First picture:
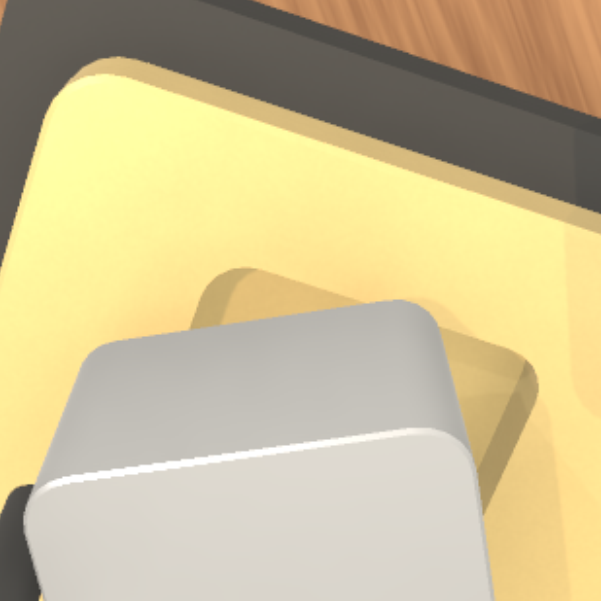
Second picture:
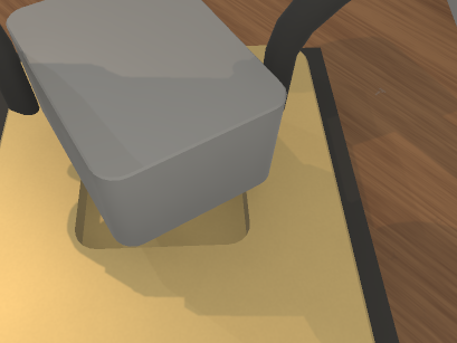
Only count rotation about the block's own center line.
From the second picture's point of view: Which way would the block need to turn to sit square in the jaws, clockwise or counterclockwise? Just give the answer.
Clockwise

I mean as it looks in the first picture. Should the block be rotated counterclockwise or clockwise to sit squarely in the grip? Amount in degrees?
31.4° clockwise

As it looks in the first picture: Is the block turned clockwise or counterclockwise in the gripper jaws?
Counterclockwise
